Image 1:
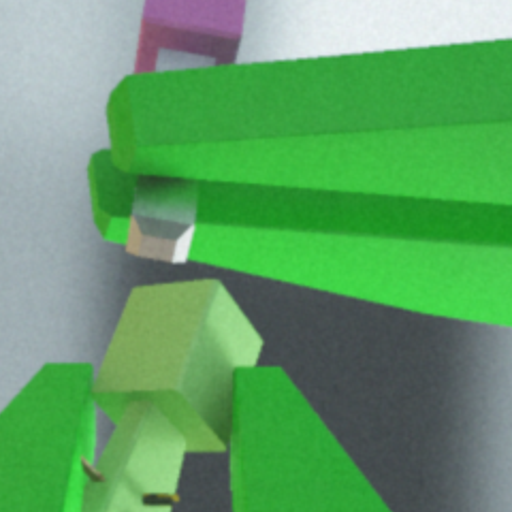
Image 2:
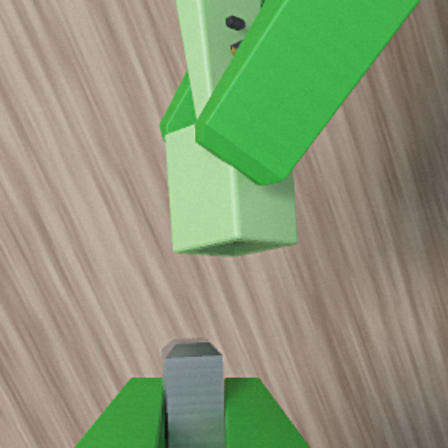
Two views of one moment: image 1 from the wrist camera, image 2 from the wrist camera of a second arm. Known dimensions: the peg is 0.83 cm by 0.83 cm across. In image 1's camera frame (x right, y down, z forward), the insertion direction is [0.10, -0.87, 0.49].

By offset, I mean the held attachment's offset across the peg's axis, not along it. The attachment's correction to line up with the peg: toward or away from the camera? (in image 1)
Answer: Away

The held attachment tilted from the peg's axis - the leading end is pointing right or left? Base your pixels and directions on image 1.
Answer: right

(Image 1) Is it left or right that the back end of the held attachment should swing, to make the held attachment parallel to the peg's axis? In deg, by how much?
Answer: right, 11 deg

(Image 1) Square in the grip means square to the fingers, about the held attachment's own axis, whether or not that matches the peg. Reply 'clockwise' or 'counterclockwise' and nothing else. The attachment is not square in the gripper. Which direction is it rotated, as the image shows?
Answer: counterclockwise

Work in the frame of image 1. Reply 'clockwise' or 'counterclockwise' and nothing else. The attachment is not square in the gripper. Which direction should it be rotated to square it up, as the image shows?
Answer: clockwise

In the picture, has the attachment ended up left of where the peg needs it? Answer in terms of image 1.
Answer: No

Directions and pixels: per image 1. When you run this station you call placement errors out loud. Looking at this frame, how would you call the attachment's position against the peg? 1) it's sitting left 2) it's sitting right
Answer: 2
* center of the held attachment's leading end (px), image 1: x=198, y=314
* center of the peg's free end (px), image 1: x=157, y=248
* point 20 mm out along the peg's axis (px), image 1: x=138, y=377
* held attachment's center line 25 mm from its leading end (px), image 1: x=133, y=488
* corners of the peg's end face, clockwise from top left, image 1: x=142, y=234, x=177, y=241, x=172, y=262, x=138, y=255
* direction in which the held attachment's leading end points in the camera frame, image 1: [0.29, -0.82, 0.49]
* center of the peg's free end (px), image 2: x=190, y=340
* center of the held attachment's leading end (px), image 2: x=235, y=248
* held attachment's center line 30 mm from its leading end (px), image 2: x=220, y=28
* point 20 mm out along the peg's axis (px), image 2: x=185, y=200
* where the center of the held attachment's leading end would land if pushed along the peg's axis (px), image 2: x=237, y=344
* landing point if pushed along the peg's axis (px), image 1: x=208, y=228

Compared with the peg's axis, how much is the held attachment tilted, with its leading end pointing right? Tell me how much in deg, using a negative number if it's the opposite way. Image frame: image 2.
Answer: 2

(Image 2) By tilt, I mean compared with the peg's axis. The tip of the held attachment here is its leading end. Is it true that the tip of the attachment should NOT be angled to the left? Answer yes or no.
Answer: no
